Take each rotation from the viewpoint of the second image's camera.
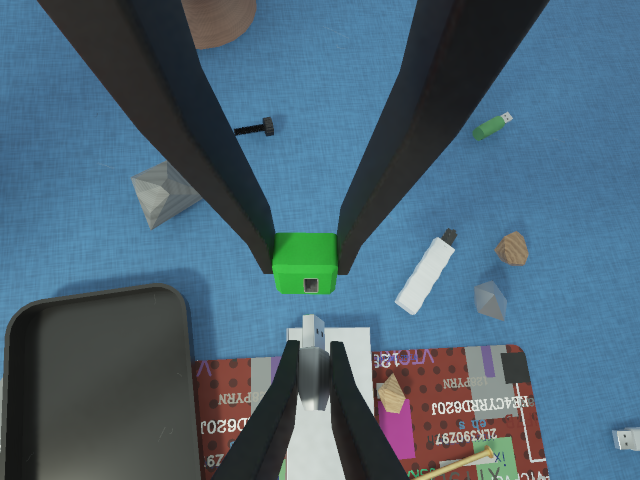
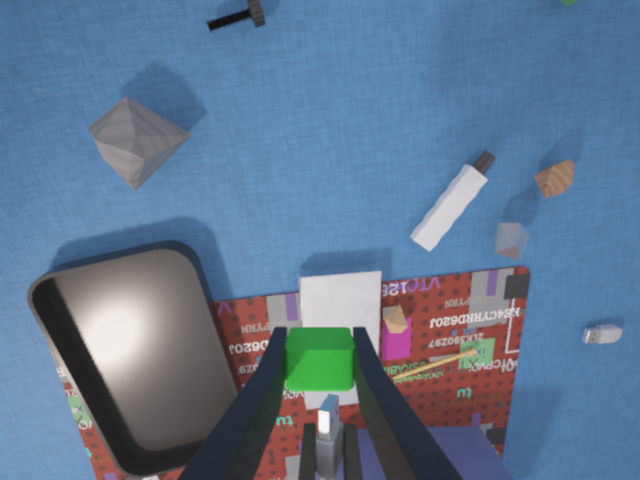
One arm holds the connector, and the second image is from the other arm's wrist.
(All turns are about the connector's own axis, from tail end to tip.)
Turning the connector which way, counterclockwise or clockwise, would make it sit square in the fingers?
counterclockwise

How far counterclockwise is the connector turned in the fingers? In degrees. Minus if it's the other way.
-21
